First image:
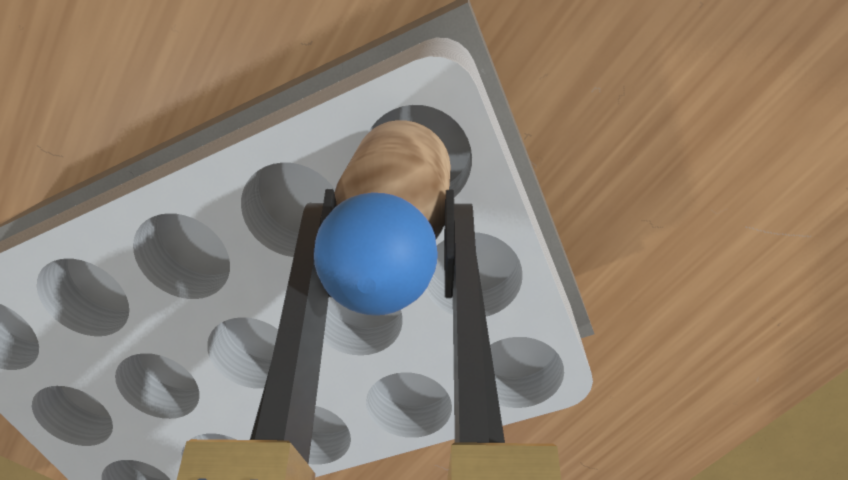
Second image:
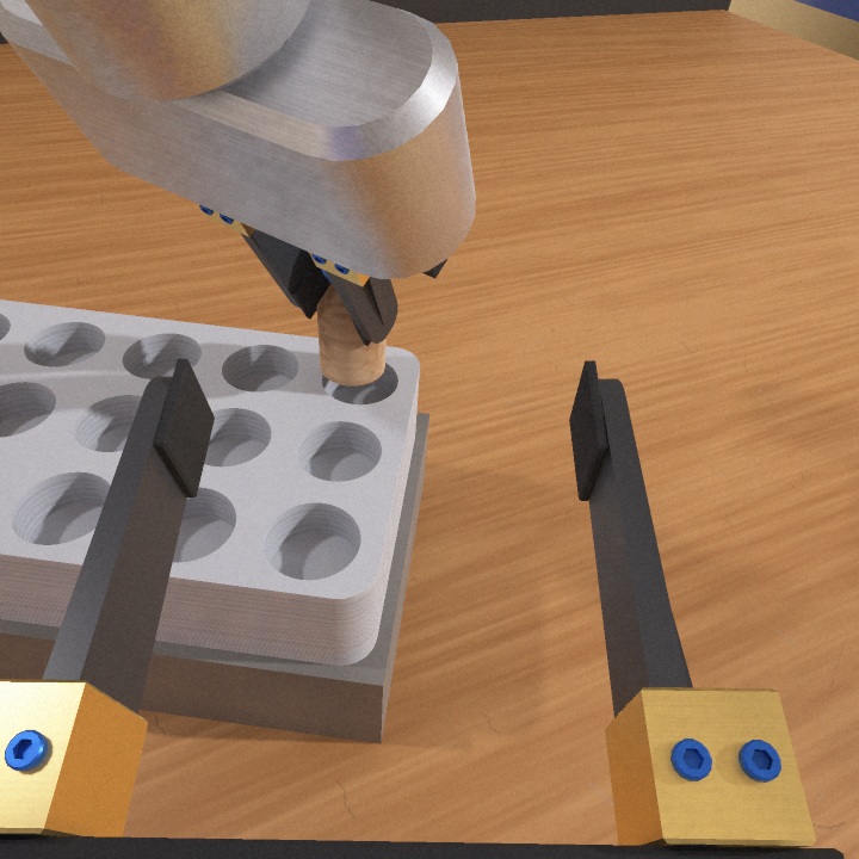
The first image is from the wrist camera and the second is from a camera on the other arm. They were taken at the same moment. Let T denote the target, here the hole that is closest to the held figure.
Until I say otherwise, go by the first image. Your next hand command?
Move the held figure 0.34 cm right. Then slide it straight in.
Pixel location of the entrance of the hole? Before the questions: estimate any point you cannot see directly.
[416, 160]
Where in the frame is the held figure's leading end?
[402, 167]
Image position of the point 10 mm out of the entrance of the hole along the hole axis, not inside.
[414, 171]
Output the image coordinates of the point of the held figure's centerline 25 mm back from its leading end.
[391, 202]
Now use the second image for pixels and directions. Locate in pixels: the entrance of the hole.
[360, 379]
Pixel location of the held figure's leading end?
[352, 366]
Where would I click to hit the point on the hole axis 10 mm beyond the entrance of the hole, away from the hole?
[360, 360]
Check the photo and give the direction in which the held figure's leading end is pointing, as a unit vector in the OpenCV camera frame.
[-0.06, 0.73, 0.68]
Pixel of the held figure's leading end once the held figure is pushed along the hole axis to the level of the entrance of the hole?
[352, 376]
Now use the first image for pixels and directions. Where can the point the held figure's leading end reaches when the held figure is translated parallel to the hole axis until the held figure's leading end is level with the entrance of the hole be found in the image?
[404, 160]
